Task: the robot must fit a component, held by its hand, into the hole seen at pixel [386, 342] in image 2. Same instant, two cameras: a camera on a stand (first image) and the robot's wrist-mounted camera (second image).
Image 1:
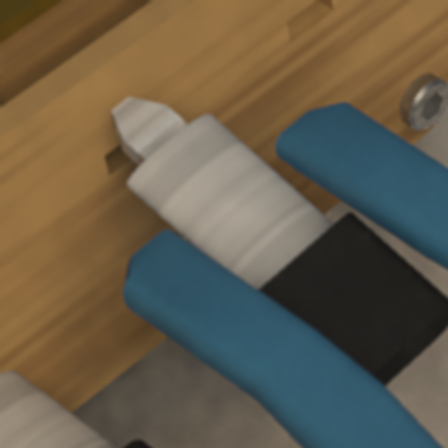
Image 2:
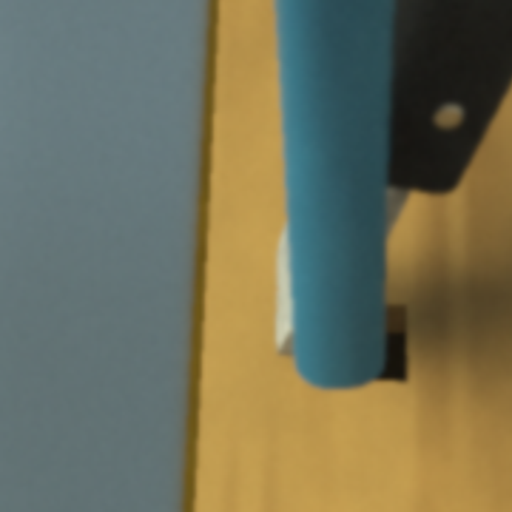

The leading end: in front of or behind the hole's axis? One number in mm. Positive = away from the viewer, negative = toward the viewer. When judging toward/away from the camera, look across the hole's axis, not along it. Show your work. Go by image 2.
Image 2: leading end at [283, 341], hole at [386, 342]
Image 1: leading end at [120, 106], hole at [130, 148]
Let g be the gap along the axis, d the offset away from image 2's camera, and s the offset to the right in image 2
s ≈ -6.2 mm
In image 2 it looks 0.0 mm out along the axis: 0.59 g + 0.81 d + 0.03 s = 0.0
In image 1 it looks -2.6 mm across the axis (down is positive): -0.89 d + 0.45 s = -2.6
Solving: g = 0.6 mm, d = -0.2 mm
=> -0.2
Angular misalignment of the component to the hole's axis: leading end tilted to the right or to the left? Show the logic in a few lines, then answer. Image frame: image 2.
Leading end at [283, 341]
20 mm back along its center line: [388, 117]
If it were straight, that would be at [270, 111]
The difference has a component of 118.0 px to the right
At about 19.25 px/mm, that's 118.0 / 19.25 = 6.1 mm
Its tail end leans asin(6.1 / 20) = 18° that way, so its leading end points to the left
=> Left
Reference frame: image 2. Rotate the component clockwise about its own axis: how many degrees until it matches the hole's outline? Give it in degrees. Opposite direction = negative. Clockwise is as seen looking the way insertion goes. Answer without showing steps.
+3
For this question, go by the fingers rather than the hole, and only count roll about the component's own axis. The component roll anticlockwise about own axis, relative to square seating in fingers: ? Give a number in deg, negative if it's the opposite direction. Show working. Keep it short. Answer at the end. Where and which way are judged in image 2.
Across its leading end, its midline runs from [276, 340] to [290, 342]
Square in the fingers, that would run from [276, 340] to [290, 342]
So it's rolled about 0°
=> 0
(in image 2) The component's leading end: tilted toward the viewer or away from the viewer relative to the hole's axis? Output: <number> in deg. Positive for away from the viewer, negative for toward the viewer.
-1
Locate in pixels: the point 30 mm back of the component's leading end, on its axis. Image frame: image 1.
[366, 325]
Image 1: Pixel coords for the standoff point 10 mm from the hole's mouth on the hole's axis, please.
[206, 201]
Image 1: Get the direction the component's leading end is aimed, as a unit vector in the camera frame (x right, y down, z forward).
[-0.75, -0.66, 0.09]
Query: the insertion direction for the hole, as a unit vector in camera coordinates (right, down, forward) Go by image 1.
[-0.78, -0.51, 0.37]
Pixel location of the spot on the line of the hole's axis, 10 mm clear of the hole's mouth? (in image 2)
[387, 237]
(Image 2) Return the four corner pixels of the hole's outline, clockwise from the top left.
[364, 304], [407, 304], [407, 381], [364, 381]
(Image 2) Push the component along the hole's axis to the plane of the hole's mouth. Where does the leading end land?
[283, 347]
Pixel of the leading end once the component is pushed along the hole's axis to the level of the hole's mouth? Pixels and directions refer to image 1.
[115, 102]
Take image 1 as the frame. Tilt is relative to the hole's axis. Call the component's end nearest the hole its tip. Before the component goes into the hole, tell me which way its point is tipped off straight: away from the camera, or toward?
Toward
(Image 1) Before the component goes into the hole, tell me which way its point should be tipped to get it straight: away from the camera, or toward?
Away
